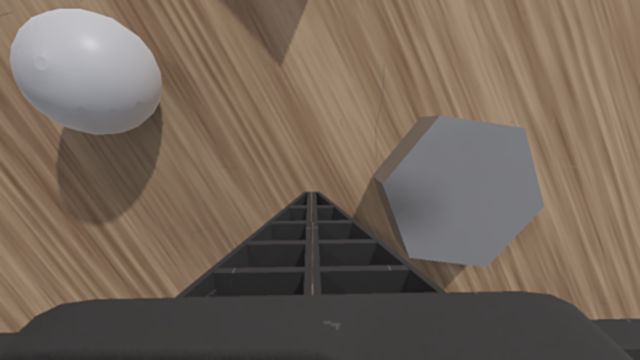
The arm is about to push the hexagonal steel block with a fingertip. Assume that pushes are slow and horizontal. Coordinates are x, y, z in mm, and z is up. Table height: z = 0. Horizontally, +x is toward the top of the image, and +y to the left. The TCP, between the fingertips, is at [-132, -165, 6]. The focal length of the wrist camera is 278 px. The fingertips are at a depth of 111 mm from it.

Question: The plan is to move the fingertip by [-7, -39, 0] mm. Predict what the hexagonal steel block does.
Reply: It slides, and turns counterclockwise by about 15° (seen from above).

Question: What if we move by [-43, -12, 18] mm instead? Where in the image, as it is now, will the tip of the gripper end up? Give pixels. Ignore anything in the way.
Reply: [346, 332]

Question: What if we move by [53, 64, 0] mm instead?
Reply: [133, 63]

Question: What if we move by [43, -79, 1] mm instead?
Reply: [521, 95]
